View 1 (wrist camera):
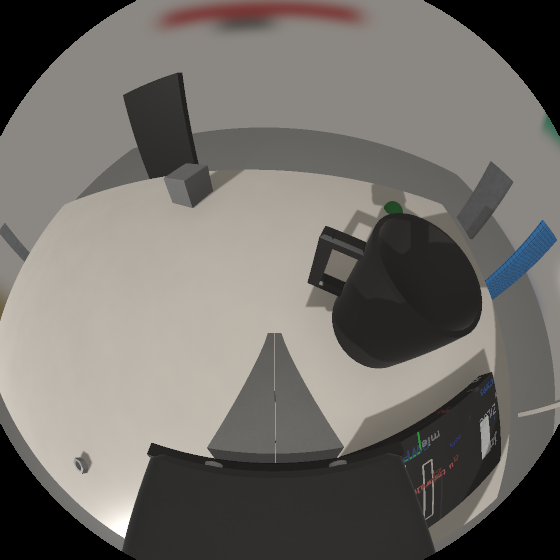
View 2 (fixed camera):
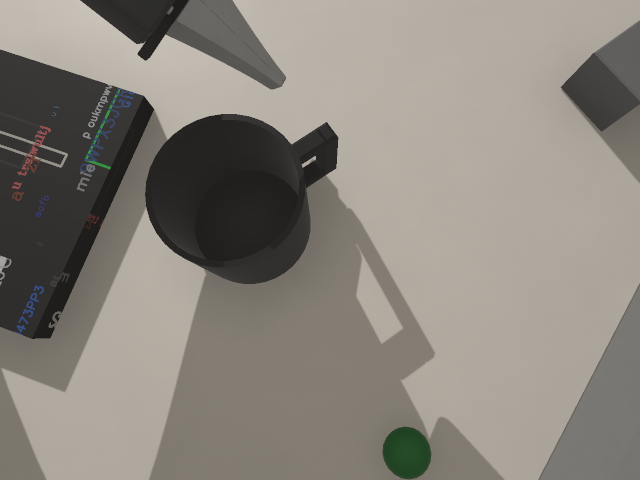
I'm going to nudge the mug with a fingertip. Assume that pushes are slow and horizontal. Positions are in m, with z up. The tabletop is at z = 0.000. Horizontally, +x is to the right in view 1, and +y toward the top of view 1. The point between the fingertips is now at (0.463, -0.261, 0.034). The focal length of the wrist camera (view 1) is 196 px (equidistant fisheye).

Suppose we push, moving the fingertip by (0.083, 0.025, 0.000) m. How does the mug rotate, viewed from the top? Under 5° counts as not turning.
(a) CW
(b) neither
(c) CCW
b

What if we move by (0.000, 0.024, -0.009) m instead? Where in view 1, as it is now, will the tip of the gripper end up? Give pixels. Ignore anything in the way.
(275, 311)

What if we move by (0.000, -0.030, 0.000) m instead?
(274, 390)

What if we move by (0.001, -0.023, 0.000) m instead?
(276, 379)
